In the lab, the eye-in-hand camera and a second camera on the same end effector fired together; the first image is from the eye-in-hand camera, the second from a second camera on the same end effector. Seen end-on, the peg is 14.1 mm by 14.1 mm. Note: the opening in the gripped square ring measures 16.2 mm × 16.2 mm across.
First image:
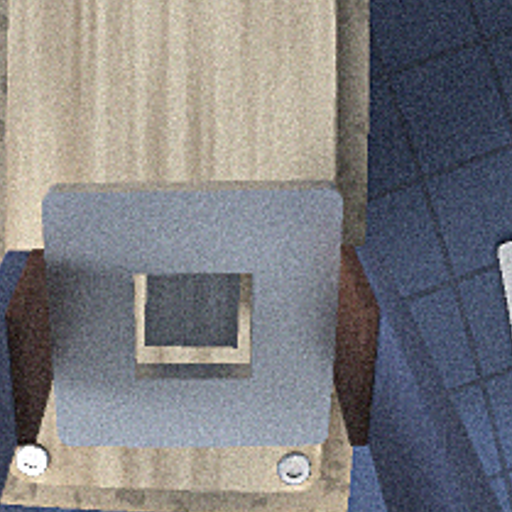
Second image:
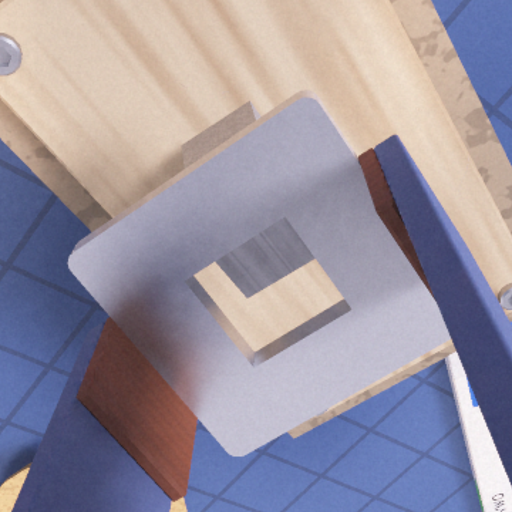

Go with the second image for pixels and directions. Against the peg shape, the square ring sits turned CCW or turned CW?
CCW
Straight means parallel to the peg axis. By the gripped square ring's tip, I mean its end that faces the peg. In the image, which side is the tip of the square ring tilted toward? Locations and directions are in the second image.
Right
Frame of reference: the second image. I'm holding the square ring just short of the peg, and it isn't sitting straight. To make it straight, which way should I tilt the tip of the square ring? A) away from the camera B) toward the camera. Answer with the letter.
B
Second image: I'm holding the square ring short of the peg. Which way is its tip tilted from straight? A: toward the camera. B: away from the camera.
B
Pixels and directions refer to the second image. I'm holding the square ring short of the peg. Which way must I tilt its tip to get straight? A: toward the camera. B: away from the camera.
A
